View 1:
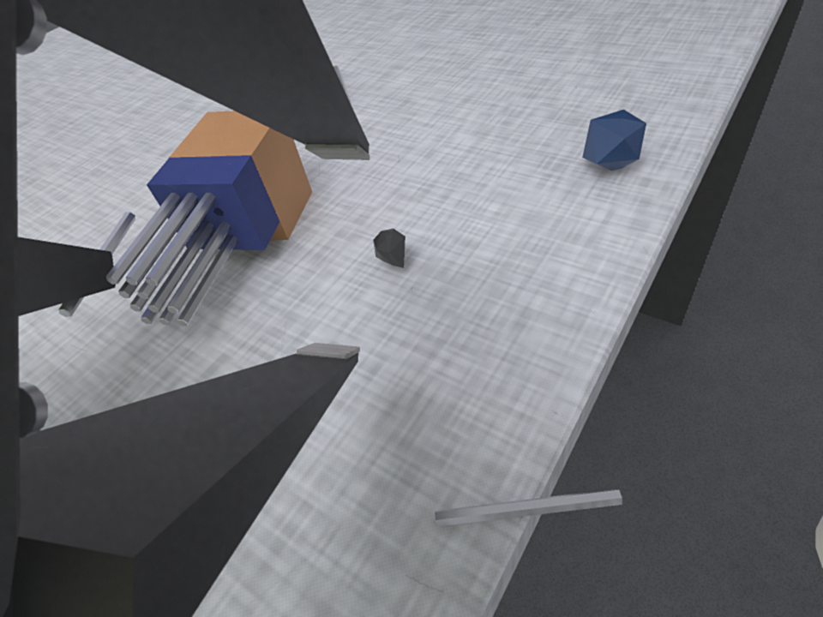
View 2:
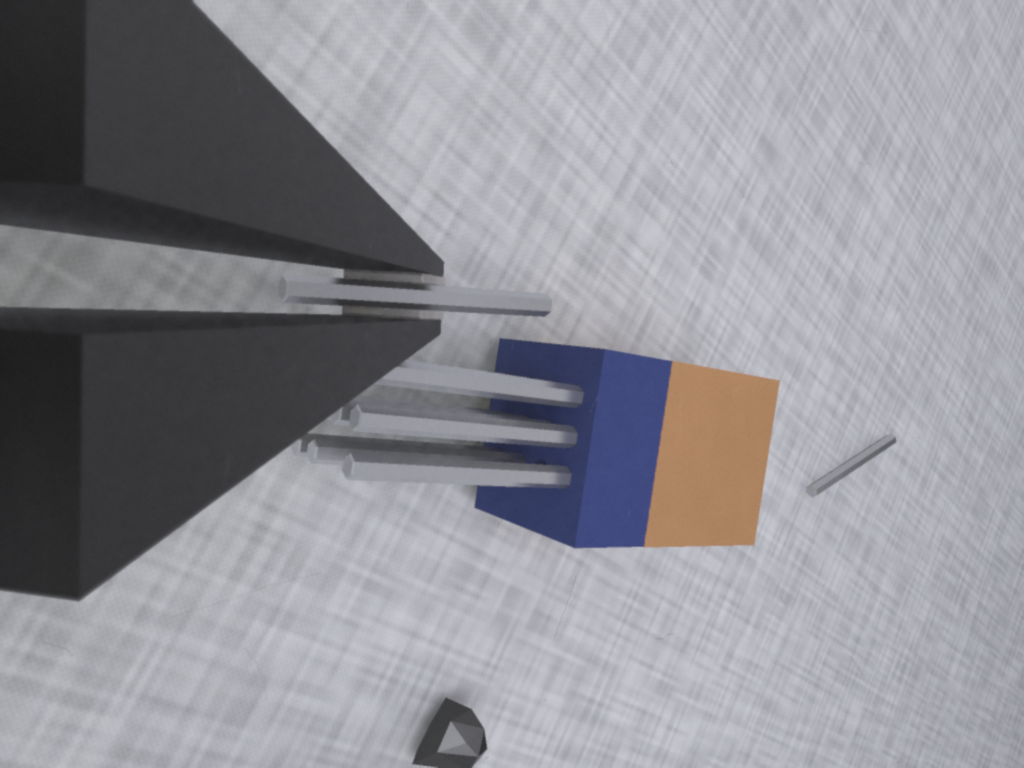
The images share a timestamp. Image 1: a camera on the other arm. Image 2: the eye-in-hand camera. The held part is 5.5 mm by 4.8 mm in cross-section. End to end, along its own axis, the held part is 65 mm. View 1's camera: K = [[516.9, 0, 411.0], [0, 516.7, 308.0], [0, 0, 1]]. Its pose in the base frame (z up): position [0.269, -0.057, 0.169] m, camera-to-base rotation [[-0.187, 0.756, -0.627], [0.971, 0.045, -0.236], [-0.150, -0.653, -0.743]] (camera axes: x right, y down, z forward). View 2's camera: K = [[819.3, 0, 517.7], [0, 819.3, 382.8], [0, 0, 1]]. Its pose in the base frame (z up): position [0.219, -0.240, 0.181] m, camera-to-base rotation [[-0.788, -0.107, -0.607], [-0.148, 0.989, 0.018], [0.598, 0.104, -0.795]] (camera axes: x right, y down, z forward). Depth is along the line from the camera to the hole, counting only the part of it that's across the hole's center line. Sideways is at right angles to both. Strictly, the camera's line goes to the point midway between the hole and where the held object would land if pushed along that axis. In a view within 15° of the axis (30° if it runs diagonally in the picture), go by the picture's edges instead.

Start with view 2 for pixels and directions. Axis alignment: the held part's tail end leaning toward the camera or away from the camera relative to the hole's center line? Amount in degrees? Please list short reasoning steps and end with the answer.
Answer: Tip at (546, 305)
50 mm back along its center line: (352, 292)
If it were straight, that would be at (354, 264)
The difference has a component of 0.1 px away from the camera
At about 2.21 px/mm, that's 0.1 / 2.21 = 0.0 mm
Its tail end leans asin(0.0 / 50) = 0° that way
So: 0°
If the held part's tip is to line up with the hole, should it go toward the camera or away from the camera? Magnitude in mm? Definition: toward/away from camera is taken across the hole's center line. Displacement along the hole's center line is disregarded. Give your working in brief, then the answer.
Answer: View 2: tip at (546, 305), hole at (540, 470)
View 1: tip at (130, 215), hole at (218, 211)
Let g be the gap along the axis, d the offset away from view 2's camera, and s the offset downward in view 2
s ≈ -40.3 mm
In view 2 it looks 0.6 mm out along the axis: 0.77 g + 0.63 d + 0.08 s = 0.6
In view 1 it looks -32.8 mm across the axis (right is positive): 0.75 d + 0.66 s = -32.8
Solving: g = 11.7 mm, d = -8.3 mm
So: Away, 8.3 mm
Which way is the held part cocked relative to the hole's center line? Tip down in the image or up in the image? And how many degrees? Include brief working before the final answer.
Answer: Tip at (546, 305)
50 mm back along its center line: (352, 292)
If it were straight, that would be at (354, 264)
The difference has a component of 28.4 px down in the image
At about 4.99 px/mm, that's 28.4 / 4.99 = 5.7 mm
Its tail end leans asin(5.7 / 50) = 7° that way, so its tip points up in the image
So: Up, 7°
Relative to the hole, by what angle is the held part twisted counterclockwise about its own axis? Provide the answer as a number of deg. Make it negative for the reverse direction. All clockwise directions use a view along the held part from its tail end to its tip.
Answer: 0
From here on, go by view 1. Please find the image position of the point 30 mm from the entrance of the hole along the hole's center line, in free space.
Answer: (191, 252)
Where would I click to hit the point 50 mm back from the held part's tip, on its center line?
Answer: (81, 288)
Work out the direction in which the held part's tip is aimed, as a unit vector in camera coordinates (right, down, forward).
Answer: [0.08, -0.76, 0.65]
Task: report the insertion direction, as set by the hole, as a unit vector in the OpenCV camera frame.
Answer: [0.19, -0.76, 0.63]
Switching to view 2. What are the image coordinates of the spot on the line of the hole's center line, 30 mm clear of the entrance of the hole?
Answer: (440, 464)
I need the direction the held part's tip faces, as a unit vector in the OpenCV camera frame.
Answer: [0.80, -0.01, 0.60]
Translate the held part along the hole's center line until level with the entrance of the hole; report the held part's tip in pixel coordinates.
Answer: (582, 313)
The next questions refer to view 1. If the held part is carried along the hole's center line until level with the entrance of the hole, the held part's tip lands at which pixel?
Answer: (142, 200)
